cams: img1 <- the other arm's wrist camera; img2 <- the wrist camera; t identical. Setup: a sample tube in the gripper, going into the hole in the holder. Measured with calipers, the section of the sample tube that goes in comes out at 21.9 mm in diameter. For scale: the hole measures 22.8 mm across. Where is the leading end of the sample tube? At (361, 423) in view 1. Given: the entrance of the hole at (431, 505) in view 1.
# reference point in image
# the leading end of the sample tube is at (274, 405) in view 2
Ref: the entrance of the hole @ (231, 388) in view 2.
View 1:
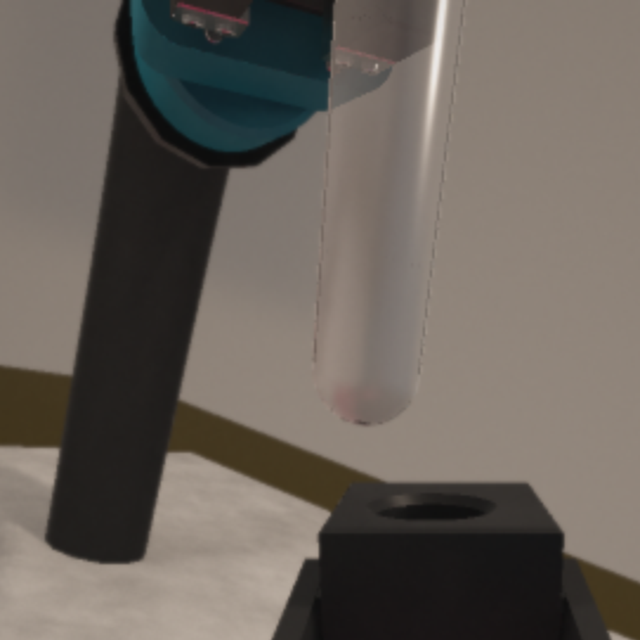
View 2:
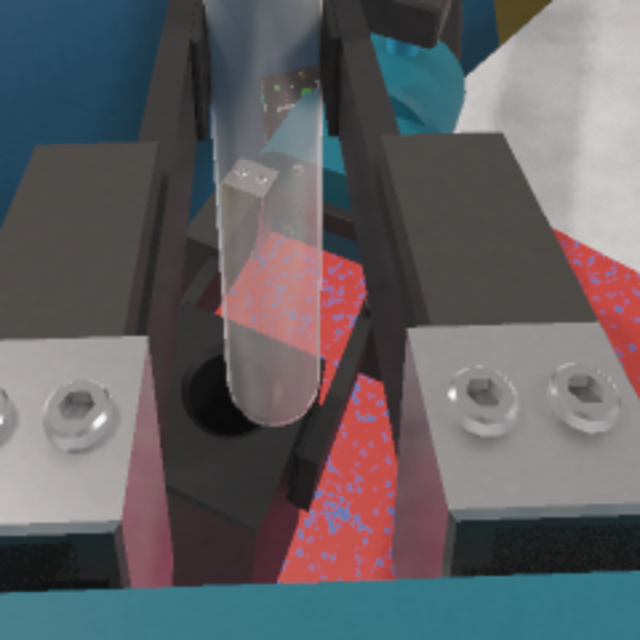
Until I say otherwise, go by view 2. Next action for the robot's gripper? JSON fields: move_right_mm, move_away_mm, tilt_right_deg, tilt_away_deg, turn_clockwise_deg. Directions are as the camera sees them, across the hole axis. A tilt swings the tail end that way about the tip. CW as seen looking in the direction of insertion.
{"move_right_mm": -11.1, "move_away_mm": 12.5, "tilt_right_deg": 5, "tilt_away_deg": -8, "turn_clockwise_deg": 0}
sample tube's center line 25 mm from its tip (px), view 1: (373, 296)
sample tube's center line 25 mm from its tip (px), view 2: (272, 329)
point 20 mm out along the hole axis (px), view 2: (234, 343)
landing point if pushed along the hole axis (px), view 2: (270, 440)
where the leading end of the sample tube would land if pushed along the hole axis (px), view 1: (364, 498)

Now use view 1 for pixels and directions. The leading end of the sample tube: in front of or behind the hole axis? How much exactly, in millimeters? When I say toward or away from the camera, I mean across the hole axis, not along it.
9.0 mm behind

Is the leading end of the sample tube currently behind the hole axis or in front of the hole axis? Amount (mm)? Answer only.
9.0 mm behind
